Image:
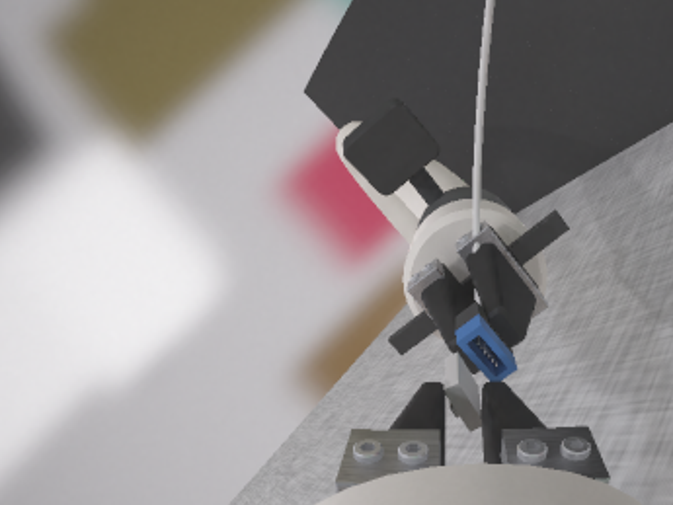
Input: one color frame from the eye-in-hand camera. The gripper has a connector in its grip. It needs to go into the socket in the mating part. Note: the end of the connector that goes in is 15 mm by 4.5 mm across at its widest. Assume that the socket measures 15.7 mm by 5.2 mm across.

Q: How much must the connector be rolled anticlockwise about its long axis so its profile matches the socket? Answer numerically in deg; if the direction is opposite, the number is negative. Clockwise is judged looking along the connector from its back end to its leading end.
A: 10

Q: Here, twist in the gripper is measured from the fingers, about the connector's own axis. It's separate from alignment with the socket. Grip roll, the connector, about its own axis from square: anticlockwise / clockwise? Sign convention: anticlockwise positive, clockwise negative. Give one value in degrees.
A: 28

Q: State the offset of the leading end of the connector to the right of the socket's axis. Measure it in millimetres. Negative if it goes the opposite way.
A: -9

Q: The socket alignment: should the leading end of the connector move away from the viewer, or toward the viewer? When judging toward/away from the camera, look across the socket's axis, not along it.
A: Toward

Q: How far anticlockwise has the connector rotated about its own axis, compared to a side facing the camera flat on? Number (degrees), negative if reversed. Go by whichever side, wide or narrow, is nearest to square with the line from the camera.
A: 25
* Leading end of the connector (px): (462, 372)
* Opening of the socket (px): (487, 356)
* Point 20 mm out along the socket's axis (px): (492, 386)
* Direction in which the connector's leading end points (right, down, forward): [0.05, -0.32, 0.95]
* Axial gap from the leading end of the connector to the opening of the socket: 0 mm
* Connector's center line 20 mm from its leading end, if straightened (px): (464, 404)
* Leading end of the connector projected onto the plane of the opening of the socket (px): (462, 372)
